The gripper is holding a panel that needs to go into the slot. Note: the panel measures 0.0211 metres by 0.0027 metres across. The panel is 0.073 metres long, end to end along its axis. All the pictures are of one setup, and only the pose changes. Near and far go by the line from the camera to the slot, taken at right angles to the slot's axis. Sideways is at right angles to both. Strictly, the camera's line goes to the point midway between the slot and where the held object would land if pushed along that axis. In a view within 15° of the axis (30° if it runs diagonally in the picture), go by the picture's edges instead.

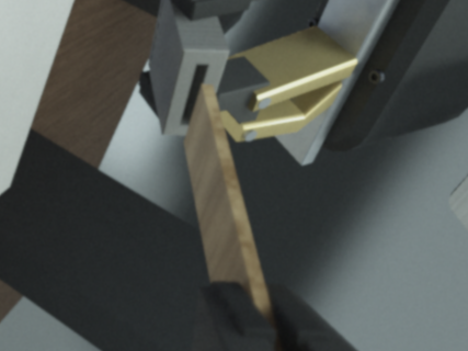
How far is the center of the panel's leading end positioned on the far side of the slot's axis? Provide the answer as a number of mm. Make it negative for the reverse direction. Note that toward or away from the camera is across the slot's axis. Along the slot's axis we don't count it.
0.1
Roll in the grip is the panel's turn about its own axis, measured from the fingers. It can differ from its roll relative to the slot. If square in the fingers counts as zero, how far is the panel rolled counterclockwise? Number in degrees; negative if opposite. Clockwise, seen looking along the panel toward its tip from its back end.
0.0
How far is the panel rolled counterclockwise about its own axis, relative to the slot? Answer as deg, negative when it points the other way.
0.0
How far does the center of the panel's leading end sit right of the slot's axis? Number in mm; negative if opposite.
-0.2
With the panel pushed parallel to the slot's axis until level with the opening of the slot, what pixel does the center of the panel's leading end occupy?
(192, 96)

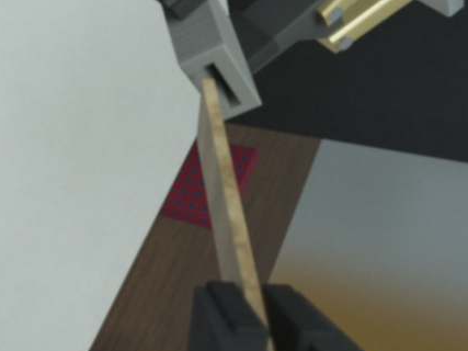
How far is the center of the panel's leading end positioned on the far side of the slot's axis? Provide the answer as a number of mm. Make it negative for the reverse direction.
0.7
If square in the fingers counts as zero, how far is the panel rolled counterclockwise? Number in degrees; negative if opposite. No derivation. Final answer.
9.5
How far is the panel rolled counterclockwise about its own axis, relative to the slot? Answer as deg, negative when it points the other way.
-26.9
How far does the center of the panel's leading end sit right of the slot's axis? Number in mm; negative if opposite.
-5.9
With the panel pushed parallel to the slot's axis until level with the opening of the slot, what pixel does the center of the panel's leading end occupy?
(200, 95)
